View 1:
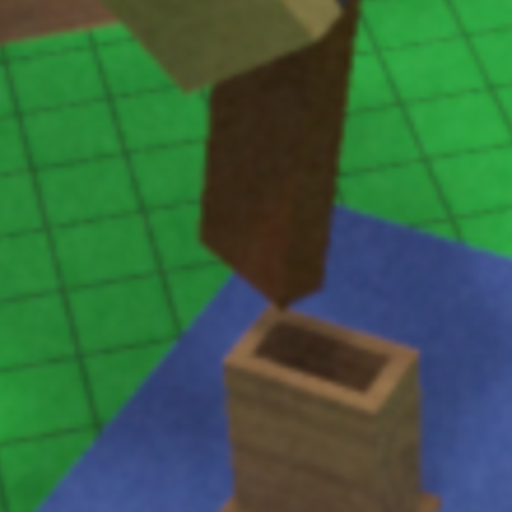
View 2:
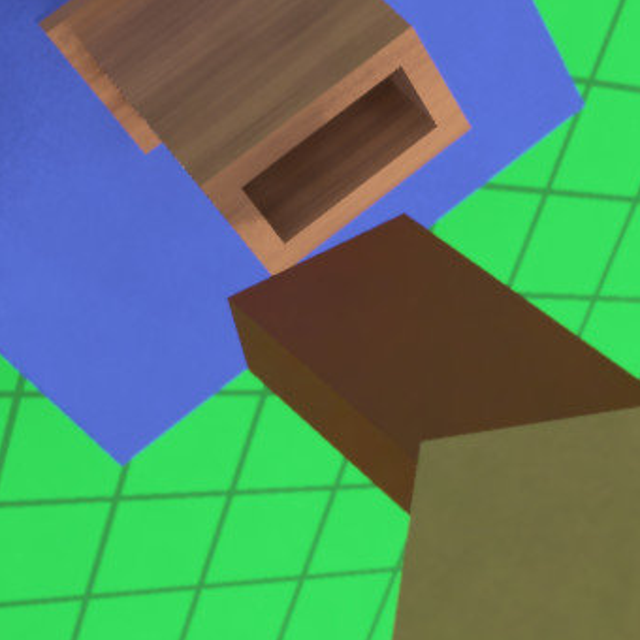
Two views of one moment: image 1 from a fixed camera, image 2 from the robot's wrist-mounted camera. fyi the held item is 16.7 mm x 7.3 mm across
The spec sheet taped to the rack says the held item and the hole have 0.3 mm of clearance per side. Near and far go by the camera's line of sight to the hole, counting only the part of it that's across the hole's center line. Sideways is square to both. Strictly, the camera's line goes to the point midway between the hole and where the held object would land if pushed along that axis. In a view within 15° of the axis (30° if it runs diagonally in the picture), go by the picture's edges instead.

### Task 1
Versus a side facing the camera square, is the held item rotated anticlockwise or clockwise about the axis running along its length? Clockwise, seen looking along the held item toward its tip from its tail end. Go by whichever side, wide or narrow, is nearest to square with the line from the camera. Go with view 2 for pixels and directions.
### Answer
Clockwise

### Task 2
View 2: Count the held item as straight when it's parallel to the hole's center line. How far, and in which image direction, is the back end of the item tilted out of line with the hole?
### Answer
7° to the right

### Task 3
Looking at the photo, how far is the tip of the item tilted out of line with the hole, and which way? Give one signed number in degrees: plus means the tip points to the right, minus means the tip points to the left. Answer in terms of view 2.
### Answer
-7°

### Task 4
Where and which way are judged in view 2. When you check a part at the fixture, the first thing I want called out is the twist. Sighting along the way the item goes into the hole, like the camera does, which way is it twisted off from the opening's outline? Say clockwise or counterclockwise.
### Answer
clockwise

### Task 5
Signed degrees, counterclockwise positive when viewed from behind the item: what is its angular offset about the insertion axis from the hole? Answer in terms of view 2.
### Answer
-20

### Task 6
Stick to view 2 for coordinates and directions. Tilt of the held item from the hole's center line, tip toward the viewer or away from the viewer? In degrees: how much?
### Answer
Away, 3 degrees

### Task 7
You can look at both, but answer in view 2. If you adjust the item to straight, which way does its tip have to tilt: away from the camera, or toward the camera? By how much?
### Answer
Toward the camera, 3 degrees
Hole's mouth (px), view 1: (320, 356)
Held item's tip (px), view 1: (259, 265)
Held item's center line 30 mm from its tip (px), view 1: (280, 80)
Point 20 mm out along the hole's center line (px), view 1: (314, 239)
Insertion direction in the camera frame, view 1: [0.06, 0.75, 0.65]
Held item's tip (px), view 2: (327, 290)
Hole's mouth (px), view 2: (342, 156)
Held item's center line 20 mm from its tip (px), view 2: (464, 401)
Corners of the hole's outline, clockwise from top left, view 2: (240, 187), (401, 65), (437, 126), (284, 244)
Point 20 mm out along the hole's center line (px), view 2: (455, 276)
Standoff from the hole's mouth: 12 mm
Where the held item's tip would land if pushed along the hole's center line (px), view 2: (262, 214)
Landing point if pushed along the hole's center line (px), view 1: (264, 336)
